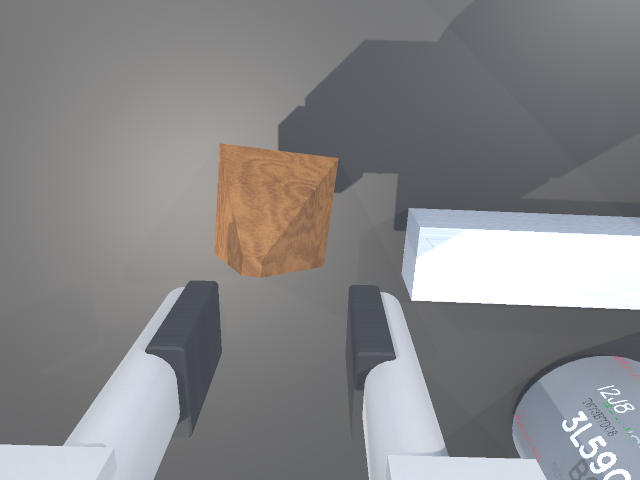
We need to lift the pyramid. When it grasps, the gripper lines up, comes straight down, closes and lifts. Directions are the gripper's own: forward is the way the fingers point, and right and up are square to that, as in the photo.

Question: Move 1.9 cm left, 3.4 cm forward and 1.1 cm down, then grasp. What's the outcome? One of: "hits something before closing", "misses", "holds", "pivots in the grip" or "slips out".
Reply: hits something before closing
